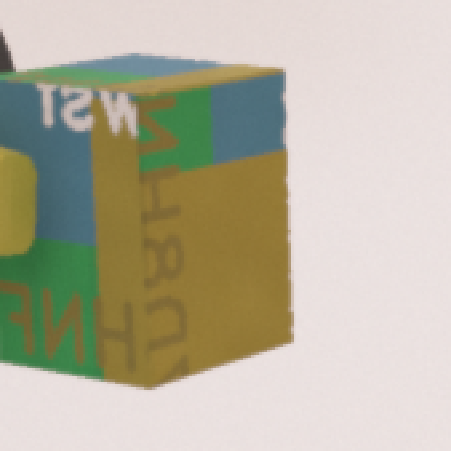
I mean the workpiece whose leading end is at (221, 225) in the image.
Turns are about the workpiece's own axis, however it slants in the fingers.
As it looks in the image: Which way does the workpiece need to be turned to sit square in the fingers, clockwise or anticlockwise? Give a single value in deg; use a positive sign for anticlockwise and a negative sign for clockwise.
-8
